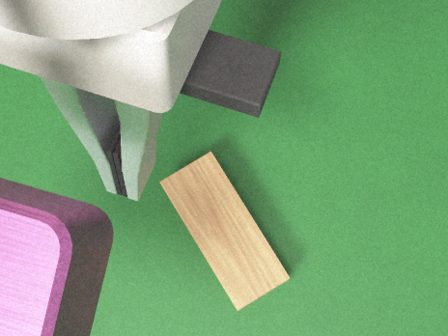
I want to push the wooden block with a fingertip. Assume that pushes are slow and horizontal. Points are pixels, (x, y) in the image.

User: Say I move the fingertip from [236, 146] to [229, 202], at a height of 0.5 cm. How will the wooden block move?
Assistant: It slides, and turns counterclockwise by about 20° (seen from above).
